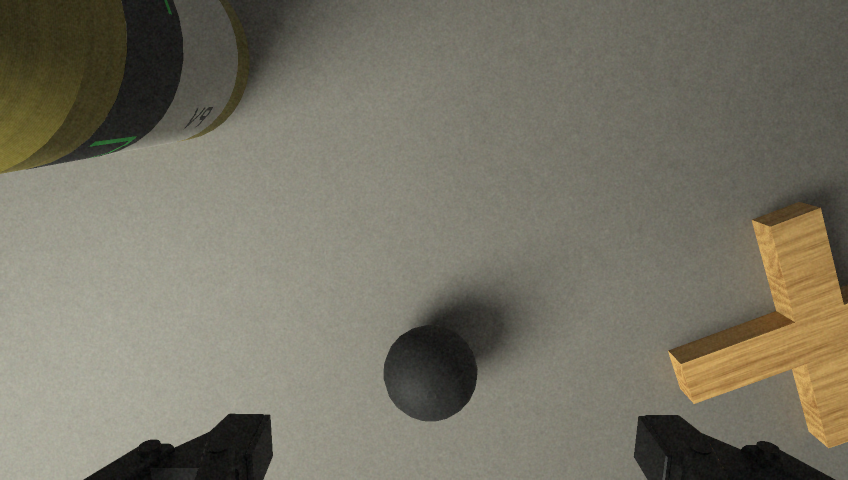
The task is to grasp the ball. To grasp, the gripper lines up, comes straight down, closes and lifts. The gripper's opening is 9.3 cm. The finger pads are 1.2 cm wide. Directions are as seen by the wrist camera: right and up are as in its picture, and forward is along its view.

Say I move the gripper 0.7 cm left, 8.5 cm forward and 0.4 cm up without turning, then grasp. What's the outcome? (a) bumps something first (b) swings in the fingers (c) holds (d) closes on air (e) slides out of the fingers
c

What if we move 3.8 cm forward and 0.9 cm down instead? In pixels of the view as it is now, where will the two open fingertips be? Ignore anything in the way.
[303, 423] and [591, 424]

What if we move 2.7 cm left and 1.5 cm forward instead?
[191, 416] and [520, 417]

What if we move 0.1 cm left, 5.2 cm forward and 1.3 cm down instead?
[310, 421] and [576, 422]

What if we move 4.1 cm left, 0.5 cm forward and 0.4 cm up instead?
[120, 414] and [473, 415]

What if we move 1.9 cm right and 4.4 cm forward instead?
[365, 388] and [643, 390]

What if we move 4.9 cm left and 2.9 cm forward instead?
[136, 401] and [439, 403]

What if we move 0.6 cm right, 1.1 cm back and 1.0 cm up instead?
[284, 408] and [678, 410]
